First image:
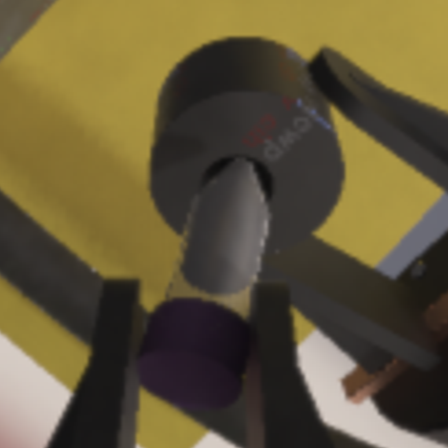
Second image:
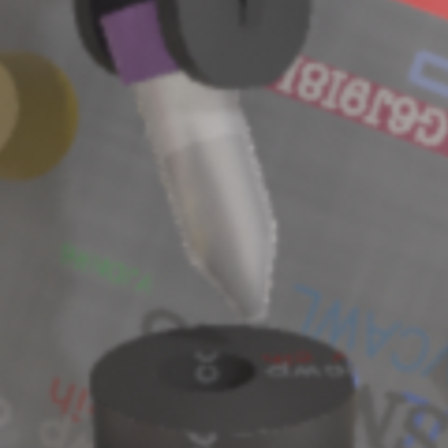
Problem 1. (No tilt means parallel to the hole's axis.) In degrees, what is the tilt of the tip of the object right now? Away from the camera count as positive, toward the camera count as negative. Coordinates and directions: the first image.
-12°

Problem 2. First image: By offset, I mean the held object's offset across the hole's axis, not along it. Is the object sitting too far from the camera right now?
No

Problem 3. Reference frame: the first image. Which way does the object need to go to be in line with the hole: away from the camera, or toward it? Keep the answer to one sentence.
It needs to go away from the camera.

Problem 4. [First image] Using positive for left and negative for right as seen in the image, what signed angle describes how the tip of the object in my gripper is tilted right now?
-12°

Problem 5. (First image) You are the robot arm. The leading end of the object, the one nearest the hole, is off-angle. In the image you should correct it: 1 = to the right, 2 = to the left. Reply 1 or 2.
2

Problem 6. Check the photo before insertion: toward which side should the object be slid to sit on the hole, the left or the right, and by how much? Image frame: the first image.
The left, 1.2 mm
